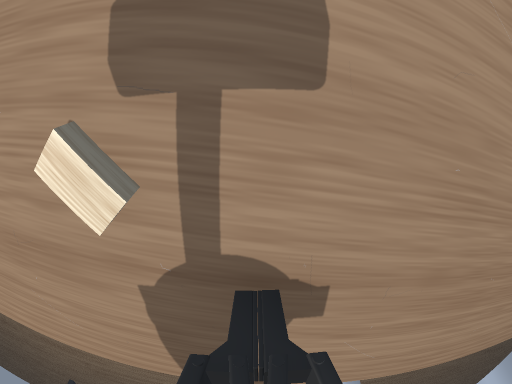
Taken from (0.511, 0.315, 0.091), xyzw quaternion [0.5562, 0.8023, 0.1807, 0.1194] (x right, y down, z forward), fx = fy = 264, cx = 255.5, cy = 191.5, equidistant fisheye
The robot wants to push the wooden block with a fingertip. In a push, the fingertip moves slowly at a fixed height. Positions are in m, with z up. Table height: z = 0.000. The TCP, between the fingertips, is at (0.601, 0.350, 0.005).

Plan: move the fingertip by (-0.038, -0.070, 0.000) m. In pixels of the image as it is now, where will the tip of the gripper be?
(121, 185)

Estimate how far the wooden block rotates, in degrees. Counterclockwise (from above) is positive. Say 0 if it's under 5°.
15

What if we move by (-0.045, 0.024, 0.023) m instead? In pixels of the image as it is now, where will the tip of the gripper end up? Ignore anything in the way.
(366, 281)
